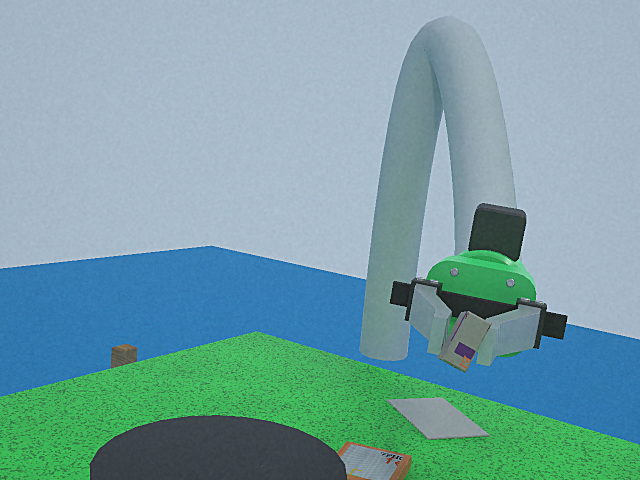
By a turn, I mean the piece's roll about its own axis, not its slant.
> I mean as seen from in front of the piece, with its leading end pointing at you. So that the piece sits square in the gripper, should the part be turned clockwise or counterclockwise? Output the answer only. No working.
Counterclockwise
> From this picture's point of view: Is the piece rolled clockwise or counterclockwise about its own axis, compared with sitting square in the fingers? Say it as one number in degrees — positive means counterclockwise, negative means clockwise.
-17
